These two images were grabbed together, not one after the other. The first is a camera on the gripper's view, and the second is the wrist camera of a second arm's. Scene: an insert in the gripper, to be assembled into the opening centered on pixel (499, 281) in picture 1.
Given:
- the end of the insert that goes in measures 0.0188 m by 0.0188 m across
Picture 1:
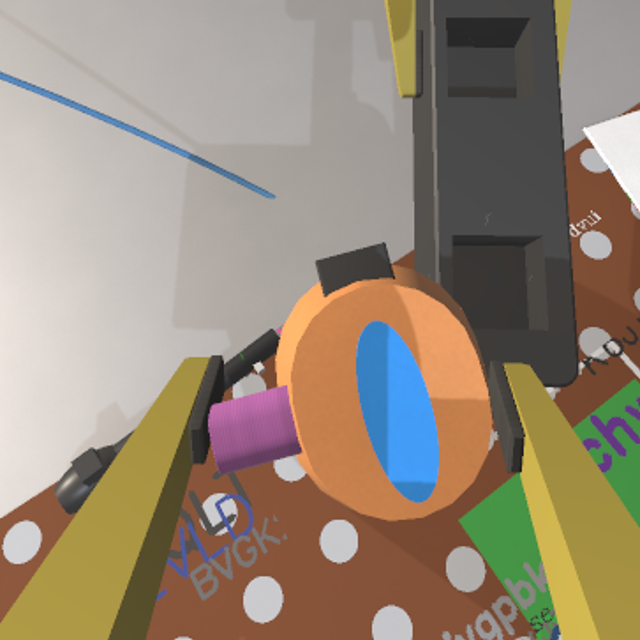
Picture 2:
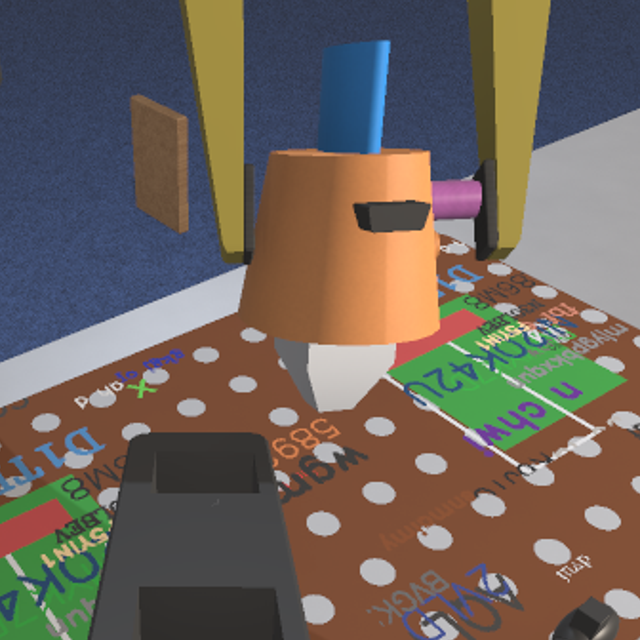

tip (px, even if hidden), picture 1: (379, 379)
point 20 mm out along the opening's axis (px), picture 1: (518, 274)
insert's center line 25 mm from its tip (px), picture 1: (383, 386)
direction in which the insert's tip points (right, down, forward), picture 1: [0.04, 0.26, 0.96]
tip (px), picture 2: (328, 404)
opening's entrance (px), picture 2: (204, 471)
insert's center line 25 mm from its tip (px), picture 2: (336, 288)
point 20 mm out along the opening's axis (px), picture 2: (205, 374)
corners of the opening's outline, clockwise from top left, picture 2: (155, 451), (253, 451), (260, 493), (150, 493)
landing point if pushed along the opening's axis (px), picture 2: (326, 433)
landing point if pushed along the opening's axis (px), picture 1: (378, 377)
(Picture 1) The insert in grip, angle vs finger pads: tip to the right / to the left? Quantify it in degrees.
0°
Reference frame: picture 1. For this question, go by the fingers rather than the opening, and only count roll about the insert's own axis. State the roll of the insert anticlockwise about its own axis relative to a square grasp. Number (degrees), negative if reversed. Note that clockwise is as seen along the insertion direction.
16
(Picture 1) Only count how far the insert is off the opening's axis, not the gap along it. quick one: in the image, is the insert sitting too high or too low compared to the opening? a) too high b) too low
b
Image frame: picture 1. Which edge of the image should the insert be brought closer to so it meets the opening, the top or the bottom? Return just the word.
top
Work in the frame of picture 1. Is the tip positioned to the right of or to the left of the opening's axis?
left
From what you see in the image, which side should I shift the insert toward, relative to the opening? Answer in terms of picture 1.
The right
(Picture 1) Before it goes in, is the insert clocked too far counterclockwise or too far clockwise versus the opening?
counterclockwise
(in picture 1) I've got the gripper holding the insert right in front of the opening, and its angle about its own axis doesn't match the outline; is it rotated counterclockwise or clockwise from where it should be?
It's rotated 16° counterclockwise from where it should be.
